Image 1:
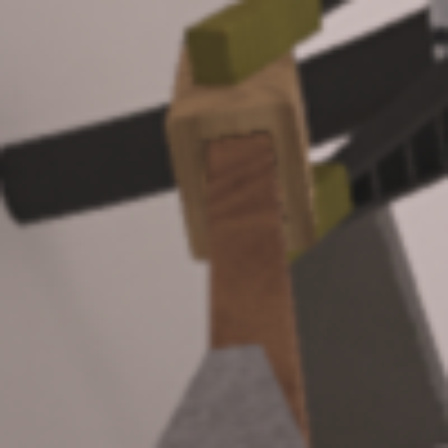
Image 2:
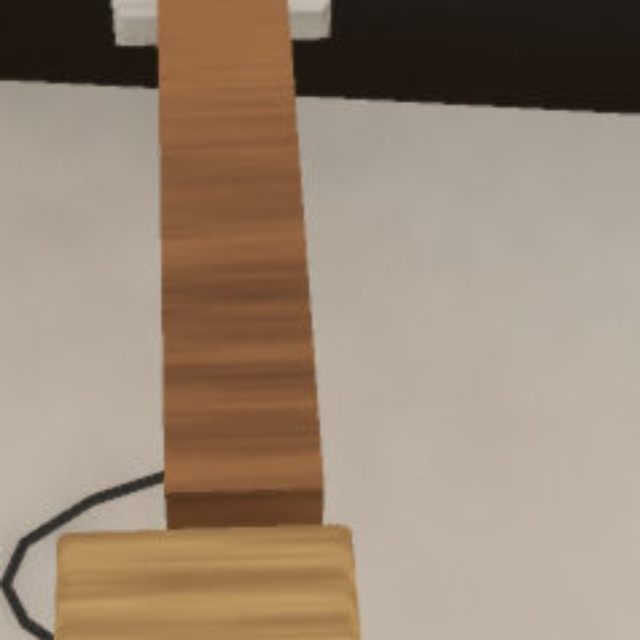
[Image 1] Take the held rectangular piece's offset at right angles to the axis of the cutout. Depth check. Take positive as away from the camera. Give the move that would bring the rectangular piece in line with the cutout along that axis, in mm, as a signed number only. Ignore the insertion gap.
+3.8

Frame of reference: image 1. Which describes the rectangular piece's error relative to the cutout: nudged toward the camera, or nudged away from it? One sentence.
It's nudged toward the camera.

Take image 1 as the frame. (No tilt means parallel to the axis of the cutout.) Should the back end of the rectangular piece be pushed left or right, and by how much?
Left, 1.9°
